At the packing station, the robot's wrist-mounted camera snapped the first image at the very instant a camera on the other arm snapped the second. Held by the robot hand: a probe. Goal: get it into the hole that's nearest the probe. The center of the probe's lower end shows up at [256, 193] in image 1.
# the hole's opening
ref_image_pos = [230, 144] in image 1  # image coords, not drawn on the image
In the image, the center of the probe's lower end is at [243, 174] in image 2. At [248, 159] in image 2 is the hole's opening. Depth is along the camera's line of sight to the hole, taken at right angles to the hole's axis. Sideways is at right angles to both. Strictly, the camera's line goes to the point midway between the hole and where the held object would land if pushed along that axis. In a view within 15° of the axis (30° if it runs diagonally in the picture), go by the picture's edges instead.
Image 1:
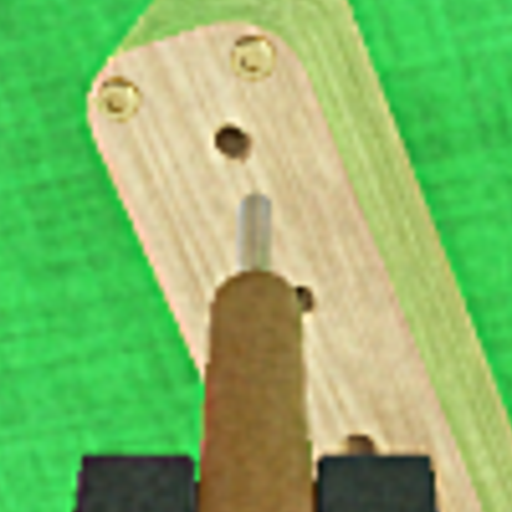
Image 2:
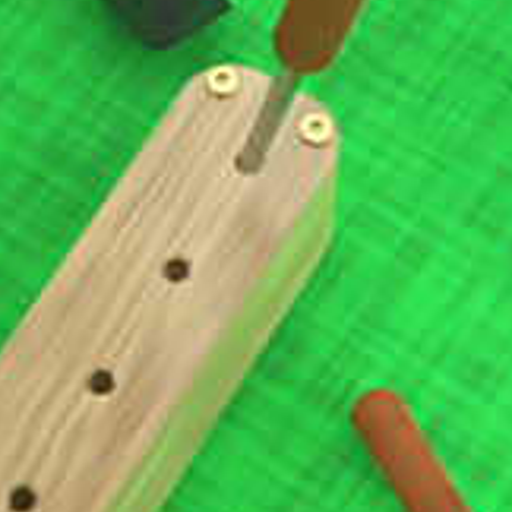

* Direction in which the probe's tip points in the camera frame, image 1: [0.00, -0.31, 0.95]
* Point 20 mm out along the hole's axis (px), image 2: [247, 89]
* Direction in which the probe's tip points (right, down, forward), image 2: [-0.19, 0.19, 0.96]
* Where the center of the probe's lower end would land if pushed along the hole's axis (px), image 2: [244, 190]
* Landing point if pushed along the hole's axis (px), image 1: [263, 176]
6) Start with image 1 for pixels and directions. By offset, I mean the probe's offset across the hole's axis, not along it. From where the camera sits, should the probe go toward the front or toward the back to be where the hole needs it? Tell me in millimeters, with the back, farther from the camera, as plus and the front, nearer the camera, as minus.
-2 mm
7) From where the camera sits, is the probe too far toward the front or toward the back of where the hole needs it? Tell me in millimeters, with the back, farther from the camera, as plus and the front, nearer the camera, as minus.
+2 mm
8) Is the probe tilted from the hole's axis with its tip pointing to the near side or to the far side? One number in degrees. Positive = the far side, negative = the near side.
+12
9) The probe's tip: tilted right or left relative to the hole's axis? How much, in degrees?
7 degrees left
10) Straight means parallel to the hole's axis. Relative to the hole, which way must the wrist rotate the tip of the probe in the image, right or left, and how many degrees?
Right, 7 degrees
